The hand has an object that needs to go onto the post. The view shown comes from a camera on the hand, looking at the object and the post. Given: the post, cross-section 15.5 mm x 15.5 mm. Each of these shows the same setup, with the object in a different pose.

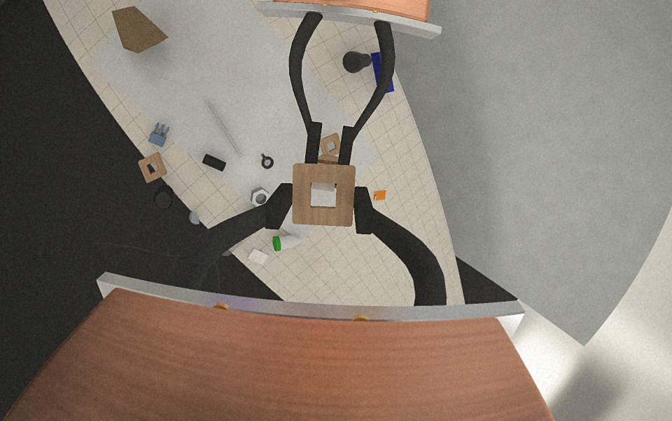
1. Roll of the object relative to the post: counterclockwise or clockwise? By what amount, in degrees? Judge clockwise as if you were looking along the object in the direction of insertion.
Counterclockwise, 5.4°
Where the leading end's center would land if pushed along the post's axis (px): (323, 193)
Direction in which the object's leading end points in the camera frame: [0.01, -0.27, 0.96]

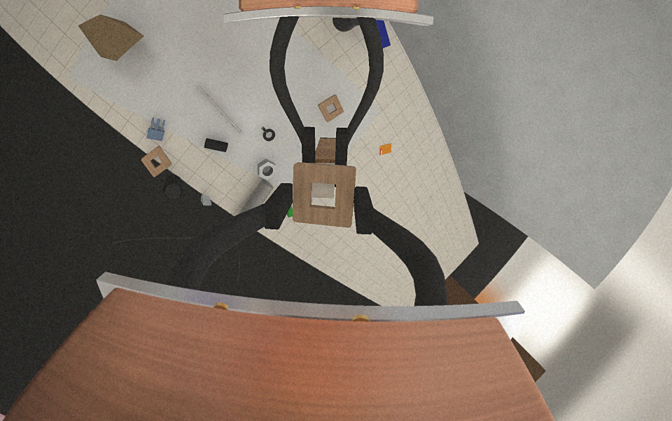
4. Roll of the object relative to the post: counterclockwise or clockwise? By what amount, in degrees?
Clockwise, 0.9°
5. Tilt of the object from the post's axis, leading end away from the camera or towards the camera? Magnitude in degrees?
Away, 7.9°
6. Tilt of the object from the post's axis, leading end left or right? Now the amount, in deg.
Right, 8.2°
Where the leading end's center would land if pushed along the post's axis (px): (324, 189)
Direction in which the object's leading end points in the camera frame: [0.13, -0.32, 0.94]

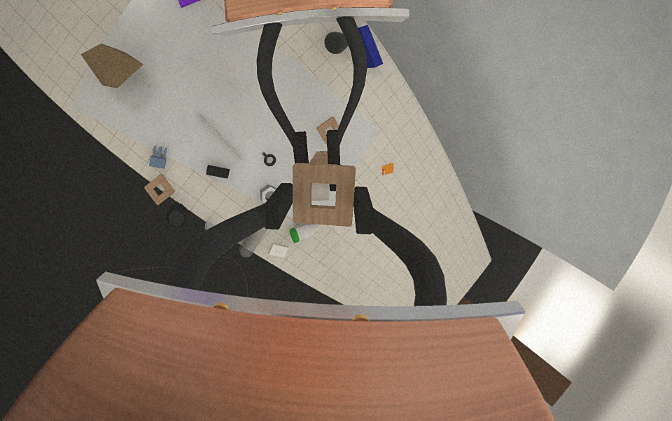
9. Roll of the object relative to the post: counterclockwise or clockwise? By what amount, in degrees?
Clockwise, 5.0°
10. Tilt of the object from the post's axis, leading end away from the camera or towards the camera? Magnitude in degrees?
Towards, 1.2°
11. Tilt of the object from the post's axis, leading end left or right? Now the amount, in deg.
Right, 3.1°
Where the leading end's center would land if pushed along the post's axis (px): (324, 192)
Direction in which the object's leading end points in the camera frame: [0.08, -0.36, 0.93]

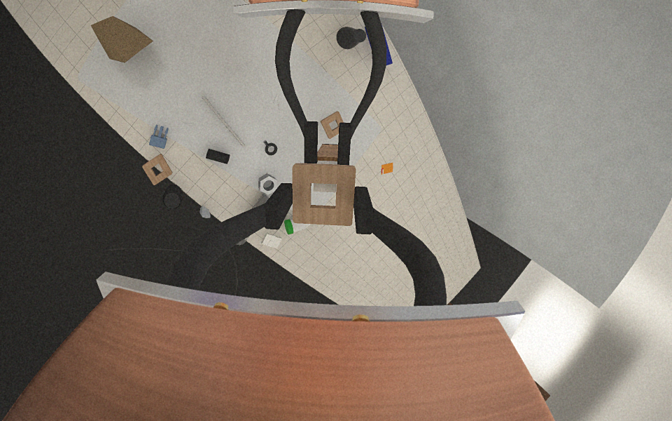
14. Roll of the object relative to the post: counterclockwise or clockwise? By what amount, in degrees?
0.0°
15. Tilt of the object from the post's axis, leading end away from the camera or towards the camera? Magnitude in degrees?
0.0°
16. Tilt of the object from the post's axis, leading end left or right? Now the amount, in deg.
0.0°
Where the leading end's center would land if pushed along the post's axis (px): (323, 192)
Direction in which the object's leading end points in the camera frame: [0.02, -0.37, 0.93]

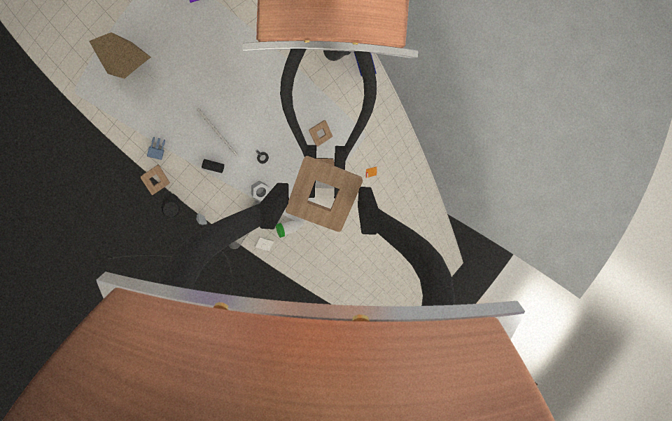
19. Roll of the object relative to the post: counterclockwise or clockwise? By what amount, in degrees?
Clockwise, 18.8°
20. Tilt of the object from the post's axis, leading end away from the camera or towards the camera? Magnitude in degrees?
Away, 0.4°
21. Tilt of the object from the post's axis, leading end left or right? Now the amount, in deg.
Right, 3.9°
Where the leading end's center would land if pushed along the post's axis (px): (323, 181)
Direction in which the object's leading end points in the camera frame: [0.02, -0.37, 0.93]

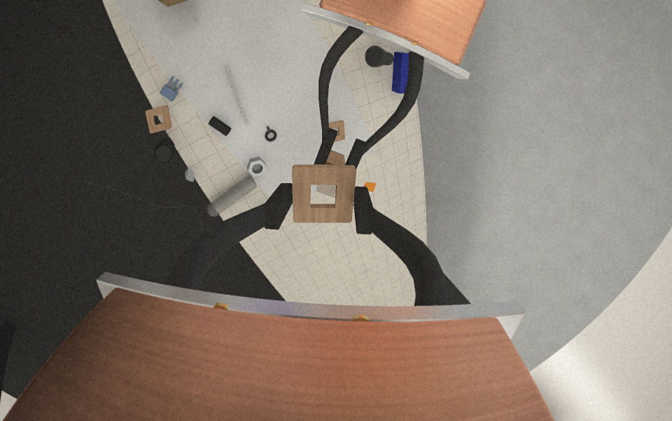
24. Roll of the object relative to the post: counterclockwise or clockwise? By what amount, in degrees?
Counterclockwise, 18.4°
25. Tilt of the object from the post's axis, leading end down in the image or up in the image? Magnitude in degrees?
Up, 10.9°
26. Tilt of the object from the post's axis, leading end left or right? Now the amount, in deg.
Left, 5.1°
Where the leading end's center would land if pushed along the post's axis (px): (324, 185)
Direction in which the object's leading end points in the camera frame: [-0.09, -0.52, 0.85]

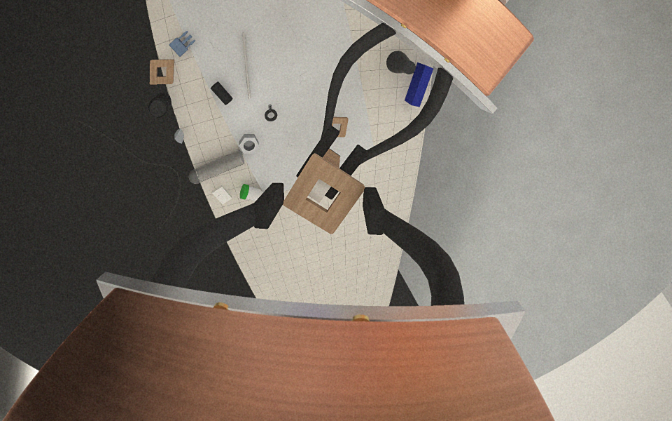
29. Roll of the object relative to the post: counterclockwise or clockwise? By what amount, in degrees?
Counterclockwise, 1.9°
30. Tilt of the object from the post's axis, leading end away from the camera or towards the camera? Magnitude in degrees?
0.0°
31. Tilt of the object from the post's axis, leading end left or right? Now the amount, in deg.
Right, 0.1°
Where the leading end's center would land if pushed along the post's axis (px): (323, 193)
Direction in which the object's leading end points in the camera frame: [0.02, -0.37, 0.93]

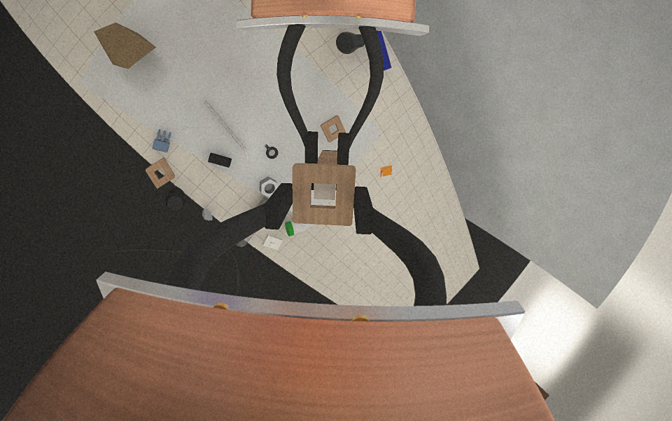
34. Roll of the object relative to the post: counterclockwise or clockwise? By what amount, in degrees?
0.0°
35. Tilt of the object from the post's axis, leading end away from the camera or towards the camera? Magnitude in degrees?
0.0°
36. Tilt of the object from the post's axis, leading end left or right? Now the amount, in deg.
0.0°
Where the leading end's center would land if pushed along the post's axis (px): (324, 189)
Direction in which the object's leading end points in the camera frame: [0.02, -0.37, 0.93]
